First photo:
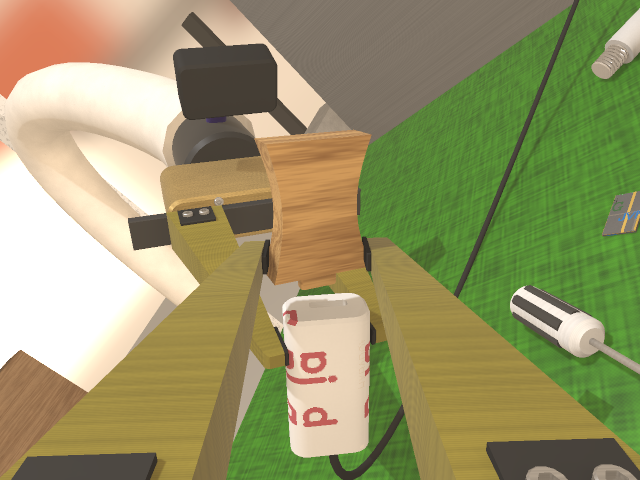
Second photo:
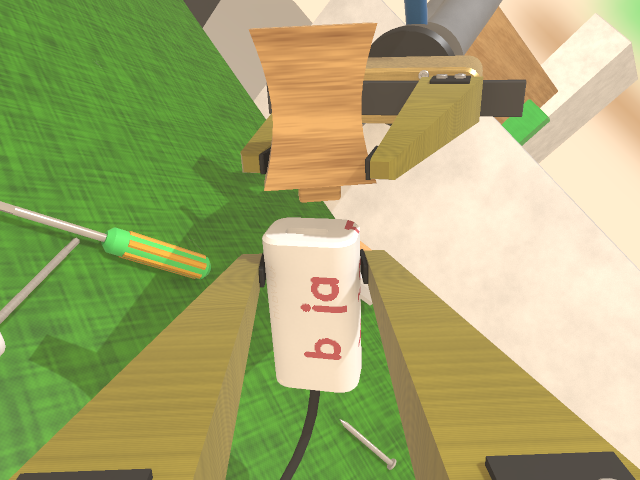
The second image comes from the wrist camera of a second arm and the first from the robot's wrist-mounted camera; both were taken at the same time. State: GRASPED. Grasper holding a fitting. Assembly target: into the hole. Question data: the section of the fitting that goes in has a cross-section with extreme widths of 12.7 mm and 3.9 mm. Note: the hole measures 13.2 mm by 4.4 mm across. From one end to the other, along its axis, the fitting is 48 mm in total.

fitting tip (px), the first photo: [317, 284]
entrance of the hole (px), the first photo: [328, 303]
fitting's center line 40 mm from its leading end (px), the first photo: [313, 164]
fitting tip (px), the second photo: [320, 199]
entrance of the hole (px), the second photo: [306, 231]
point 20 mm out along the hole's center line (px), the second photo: [302, 168]
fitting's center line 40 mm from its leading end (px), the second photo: [313, 59]
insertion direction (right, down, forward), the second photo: [0.04, 0.91, 0.42]
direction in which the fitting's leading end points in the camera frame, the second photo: [0.04, 0.91, 0.42]
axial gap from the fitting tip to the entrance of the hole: 9 mm
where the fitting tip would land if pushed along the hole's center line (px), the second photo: [321, 227]
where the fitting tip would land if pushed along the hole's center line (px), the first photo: [318, 309]
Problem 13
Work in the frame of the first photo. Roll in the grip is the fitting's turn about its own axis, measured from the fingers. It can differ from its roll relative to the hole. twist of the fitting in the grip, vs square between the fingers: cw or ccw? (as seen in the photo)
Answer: ccw
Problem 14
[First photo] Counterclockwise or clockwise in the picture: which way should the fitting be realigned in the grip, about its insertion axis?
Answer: clockwise
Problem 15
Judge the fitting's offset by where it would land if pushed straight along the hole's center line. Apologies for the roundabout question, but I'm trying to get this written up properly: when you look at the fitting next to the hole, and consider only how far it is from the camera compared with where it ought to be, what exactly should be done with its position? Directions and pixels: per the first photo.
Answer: Move it farther from the camera
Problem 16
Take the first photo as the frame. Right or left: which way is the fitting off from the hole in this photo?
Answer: It's off to the left.
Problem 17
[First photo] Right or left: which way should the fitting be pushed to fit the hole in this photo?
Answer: It should be pushed to the right.
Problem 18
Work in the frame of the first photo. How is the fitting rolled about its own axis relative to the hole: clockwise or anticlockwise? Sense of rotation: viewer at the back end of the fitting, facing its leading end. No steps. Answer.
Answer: anticlockwise
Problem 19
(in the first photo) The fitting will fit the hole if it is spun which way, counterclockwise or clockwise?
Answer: clockwise
